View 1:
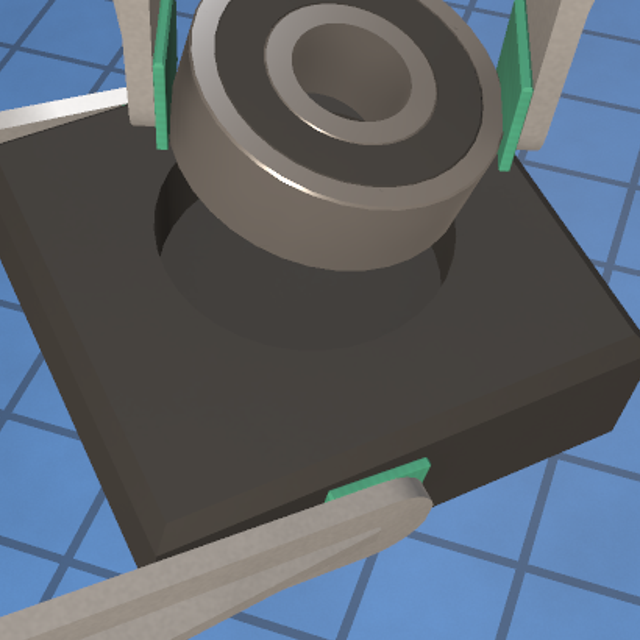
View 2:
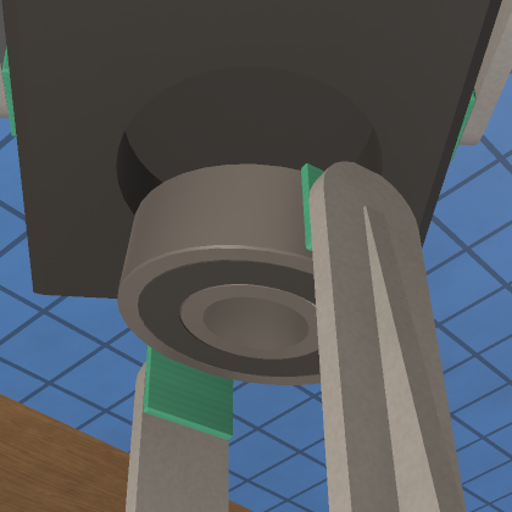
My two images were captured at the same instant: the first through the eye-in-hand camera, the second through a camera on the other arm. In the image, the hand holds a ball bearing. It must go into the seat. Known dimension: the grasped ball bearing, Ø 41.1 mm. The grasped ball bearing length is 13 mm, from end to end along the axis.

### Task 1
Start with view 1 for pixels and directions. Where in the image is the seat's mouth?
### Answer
(305, 222)
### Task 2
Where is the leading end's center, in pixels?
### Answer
(320, 139)
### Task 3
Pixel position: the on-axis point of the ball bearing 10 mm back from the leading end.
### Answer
(343, 89)
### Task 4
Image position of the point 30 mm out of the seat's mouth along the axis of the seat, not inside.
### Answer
(321, 68)
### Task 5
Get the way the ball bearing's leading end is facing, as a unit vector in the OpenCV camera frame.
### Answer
[-0.28, 0.47, 0.84]
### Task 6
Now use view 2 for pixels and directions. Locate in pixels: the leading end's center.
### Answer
(266, 247)
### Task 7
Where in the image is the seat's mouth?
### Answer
(248, 174)
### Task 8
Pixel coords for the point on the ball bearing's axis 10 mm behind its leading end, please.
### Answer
(258, 304)
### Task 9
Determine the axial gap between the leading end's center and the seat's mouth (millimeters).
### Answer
13.1 mm
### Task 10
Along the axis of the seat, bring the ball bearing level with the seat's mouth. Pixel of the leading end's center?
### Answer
(265, 187)
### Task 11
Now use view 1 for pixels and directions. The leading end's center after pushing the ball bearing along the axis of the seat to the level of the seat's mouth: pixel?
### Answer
(313, 201)
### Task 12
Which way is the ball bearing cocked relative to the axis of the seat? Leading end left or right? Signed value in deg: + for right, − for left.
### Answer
-13
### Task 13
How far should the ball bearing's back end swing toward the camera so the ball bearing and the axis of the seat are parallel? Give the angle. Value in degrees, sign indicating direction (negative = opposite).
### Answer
0
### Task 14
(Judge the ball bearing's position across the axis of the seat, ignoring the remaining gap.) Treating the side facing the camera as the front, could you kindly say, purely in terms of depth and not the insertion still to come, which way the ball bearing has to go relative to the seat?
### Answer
Toward the front
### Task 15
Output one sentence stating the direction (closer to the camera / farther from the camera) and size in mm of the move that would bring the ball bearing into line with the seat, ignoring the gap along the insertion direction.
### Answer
Move it 3.8 mm closer to the camera.
